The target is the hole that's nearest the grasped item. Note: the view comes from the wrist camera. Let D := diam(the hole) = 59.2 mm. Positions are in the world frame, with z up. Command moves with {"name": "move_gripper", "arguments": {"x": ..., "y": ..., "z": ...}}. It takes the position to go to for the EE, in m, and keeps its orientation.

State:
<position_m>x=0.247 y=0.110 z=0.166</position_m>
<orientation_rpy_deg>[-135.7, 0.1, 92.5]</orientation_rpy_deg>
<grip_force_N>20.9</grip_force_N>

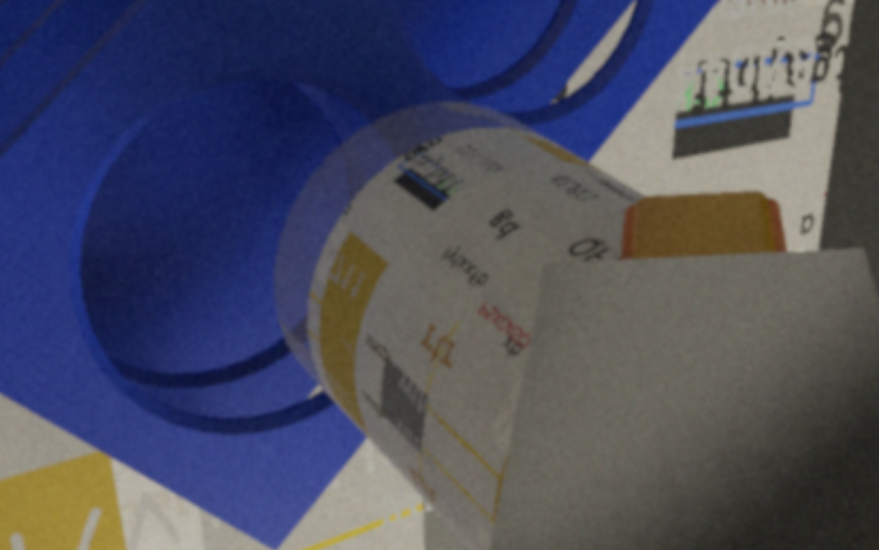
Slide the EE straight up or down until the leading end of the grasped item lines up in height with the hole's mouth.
{"name": "move_gripper", "arguments": {"x": 0.247, "y": 0.110, "z": 0.155}}
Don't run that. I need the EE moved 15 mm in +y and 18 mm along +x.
{"name": "move_gripper", "arguments": {"x": 0.265, "y": 0.125, "z": 0.166}}
